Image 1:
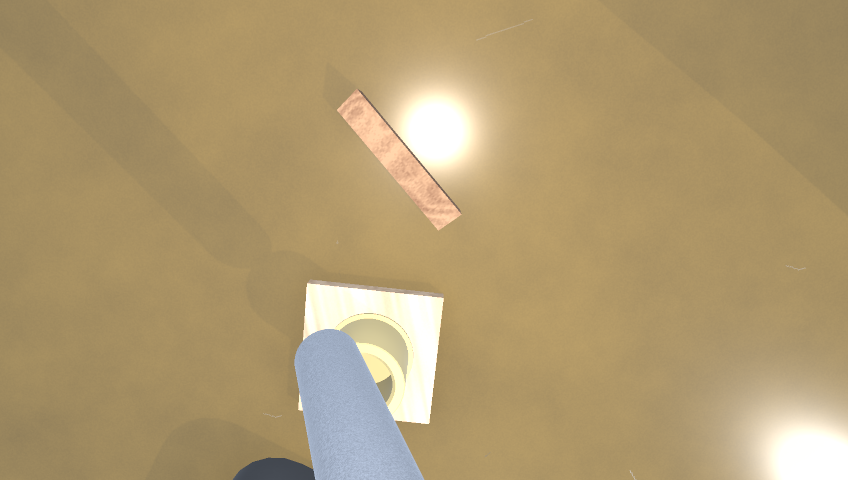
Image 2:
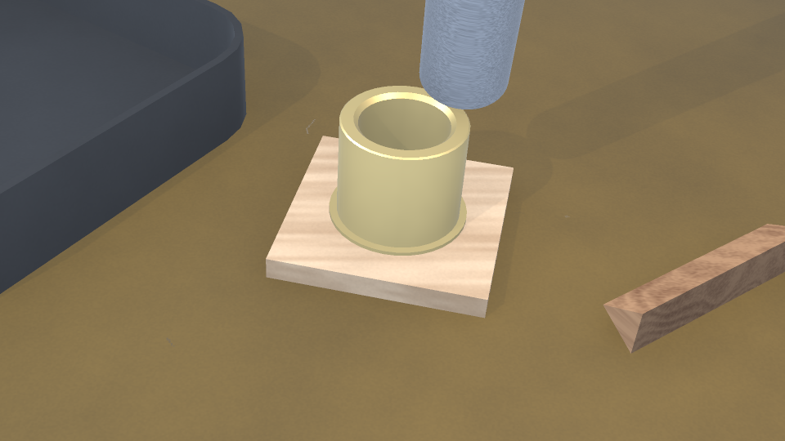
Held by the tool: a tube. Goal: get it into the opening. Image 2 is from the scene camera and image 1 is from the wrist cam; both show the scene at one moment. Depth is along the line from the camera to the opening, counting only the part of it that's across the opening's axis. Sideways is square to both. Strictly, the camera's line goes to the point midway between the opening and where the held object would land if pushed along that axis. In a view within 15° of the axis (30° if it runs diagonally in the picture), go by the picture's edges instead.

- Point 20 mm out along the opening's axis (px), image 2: (410, 50)
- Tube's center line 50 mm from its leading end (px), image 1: (350, 427)
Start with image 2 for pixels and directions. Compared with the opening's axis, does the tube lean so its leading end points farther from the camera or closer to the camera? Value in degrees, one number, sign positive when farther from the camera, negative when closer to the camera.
+17
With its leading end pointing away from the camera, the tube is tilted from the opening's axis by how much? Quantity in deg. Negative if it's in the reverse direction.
+17
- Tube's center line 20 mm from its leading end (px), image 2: (472, 18)
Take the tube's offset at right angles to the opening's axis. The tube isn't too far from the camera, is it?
Yes, it is.
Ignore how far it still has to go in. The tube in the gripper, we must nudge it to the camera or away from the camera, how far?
To the camera, 10 mm.
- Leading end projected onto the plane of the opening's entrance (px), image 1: (331, 350)
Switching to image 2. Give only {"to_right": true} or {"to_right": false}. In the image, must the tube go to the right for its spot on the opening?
{"to_right": false}
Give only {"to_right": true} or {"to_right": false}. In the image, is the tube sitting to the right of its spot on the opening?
{"to_right": true}
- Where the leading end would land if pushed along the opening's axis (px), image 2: (460, 103)
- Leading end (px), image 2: (464, 74)
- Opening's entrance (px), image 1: (360, 385)
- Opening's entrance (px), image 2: (405, 120)
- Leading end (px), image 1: (327, 359)
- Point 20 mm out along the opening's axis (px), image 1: (352, 411)
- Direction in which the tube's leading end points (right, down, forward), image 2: [-0.04, 0.55, 0.84]
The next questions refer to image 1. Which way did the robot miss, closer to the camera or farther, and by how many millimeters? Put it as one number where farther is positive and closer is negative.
-9 mm
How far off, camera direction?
9 mm too close to the camera.
